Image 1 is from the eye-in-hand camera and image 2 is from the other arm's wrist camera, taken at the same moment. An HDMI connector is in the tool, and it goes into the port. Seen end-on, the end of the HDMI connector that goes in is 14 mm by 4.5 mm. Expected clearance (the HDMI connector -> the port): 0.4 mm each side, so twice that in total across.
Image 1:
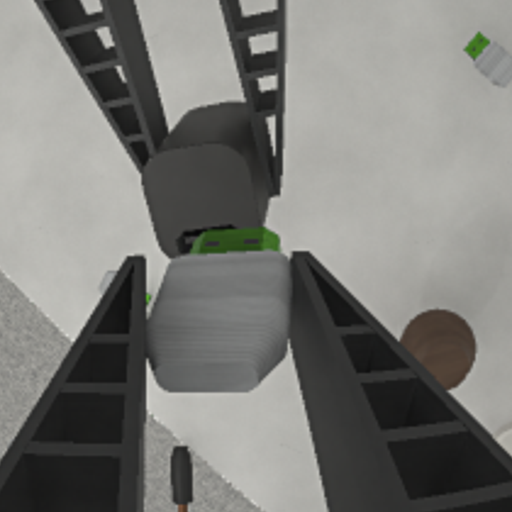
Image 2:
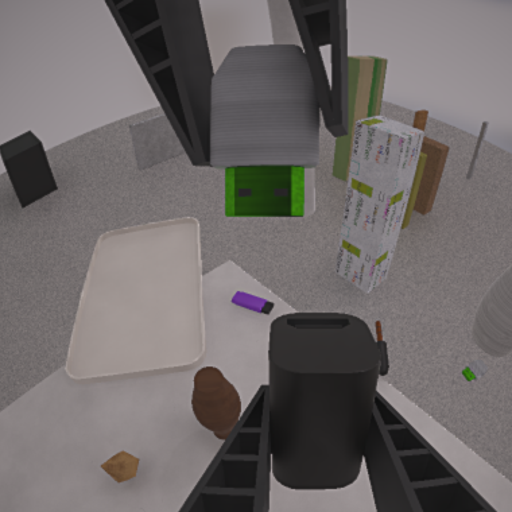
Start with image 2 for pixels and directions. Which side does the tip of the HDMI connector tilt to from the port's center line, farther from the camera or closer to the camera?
Closer
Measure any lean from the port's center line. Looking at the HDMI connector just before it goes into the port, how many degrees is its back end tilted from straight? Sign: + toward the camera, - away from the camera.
-6°
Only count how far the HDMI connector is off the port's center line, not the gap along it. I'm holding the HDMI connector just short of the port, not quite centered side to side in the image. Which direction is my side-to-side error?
Leftward.
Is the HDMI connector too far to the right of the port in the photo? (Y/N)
N
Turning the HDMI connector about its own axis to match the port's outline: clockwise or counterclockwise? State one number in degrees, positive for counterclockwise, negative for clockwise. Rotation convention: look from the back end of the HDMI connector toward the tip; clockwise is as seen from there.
4
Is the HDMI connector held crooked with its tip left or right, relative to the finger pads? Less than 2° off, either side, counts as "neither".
Left
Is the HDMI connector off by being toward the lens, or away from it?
Toward the lens, 11 mm.
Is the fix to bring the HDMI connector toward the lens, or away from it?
Away from the lens, 11 mm.
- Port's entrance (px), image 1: (209, 239)
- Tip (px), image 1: (236, 240)
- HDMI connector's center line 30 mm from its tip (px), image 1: (207, 369)
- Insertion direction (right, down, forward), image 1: [0.26, -0.31, 0.91]
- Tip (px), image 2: (264, 216)
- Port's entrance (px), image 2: (318, 323)
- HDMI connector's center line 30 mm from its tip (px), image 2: (265, 58)
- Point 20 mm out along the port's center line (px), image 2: (322, 238)
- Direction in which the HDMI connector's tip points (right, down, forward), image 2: [-0.01, 0.94, 0.34]
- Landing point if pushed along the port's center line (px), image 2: (267, 346)
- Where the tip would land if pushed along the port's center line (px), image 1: (253, 181)
